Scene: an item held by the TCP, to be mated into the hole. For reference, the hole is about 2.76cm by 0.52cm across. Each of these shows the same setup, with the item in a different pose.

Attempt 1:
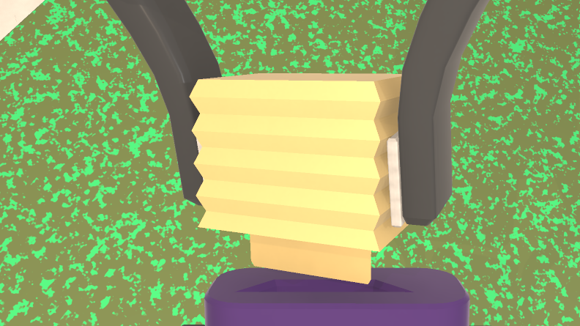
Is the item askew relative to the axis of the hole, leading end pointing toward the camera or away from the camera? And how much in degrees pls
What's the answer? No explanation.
Away, 4°
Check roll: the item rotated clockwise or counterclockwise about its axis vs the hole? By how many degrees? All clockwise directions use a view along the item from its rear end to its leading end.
Clockwise, 24°
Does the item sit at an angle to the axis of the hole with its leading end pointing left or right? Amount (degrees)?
Right, 1°
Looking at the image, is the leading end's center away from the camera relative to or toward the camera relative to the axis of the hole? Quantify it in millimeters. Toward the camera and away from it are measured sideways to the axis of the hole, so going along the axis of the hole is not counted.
Away, 1.5 mm
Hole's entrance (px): x=324, y=285

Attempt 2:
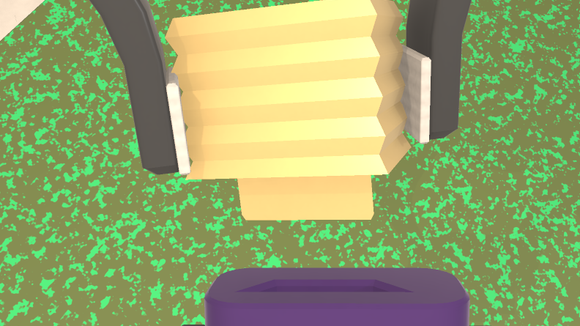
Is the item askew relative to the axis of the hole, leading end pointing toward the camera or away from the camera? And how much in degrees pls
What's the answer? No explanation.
Away, 4°
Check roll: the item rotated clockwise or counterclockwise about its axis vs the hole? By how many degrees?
Clockwise, 16°
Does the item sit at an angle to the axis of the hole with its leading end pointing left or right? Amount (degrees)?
Right, 5°
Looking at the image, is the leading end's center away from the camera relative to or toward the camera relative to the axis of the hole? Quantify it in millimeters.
Toward, 1.7 mm
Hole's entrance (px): x=324, y=285

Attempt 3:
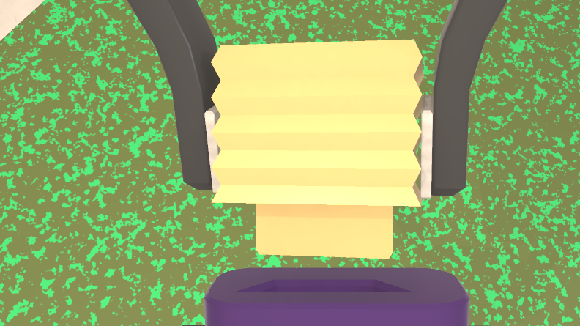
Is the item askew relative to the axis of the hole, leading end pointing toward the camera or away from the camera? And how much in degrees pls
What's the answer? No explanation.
Toward, 6°
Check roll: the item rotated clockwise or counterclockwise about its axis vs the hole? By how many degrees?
Clockwise, 9°
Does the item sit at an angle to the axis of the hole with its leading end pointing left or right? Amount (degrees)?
Left, 1°
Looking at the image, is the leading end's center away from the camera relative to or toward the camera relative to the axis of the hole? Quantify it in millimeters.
Toward, 2.3 mm
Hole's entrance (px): x=324, y=285
